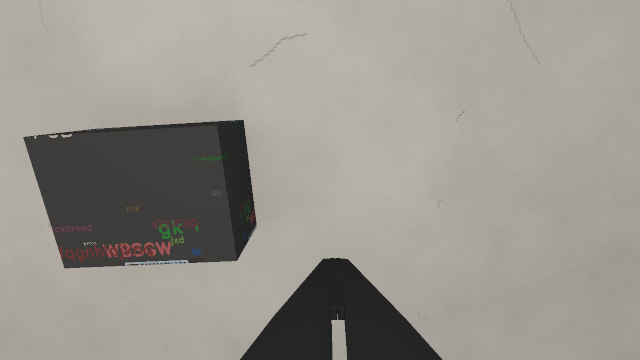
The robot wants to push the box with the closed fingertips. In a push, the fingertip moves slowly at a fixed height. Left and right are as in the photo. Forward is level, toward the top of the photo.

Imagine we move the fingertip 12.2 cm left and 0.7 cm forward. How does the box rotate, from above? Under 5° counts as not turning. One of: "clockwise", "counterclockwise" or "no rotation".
no rotation
